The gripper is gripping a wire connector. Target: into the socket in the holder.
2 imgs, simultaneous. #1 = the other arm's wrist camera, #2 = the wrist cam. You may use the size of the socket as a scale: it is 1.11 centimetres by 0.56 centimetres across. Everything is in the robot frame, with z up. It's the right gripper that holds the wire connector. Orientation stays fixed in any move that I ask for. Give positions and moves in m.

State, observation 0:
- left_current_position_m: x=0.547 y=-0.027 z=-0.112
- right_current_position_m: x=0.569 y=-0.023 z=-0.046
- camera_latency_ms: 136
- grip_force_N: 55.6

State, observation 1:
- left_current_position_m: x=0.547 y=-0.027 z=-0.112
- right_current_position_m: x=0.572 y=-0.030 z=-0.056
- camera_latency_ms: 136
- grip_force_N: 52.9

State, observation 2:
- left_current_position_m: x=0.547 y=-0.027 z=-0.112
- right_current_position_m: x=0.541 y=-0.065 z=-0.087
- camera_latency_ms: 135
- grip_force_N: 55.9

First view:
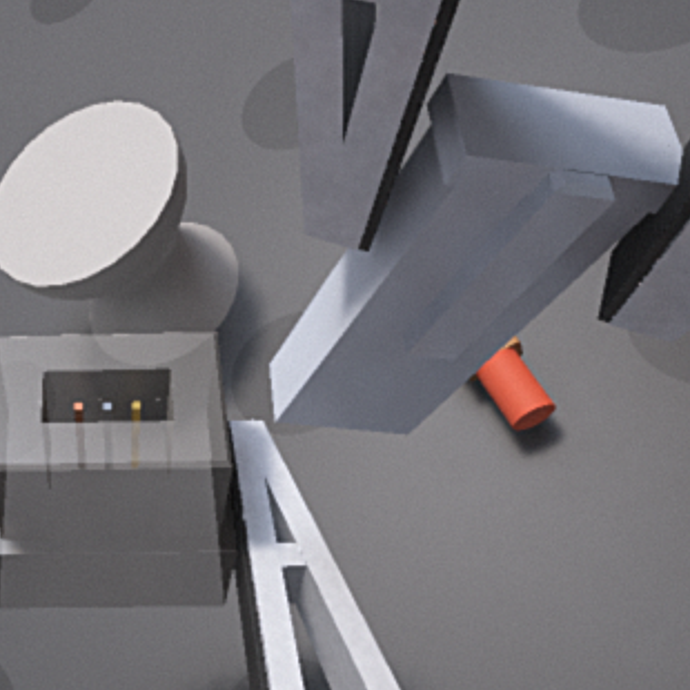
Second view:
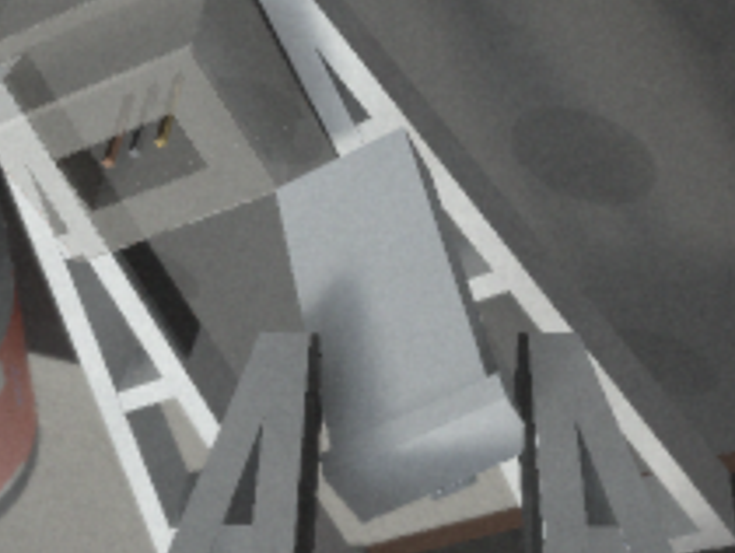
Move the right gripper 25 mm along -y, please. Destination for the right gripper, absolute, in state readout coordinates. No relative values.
x=0.541 y=-0.090 z=-0.087
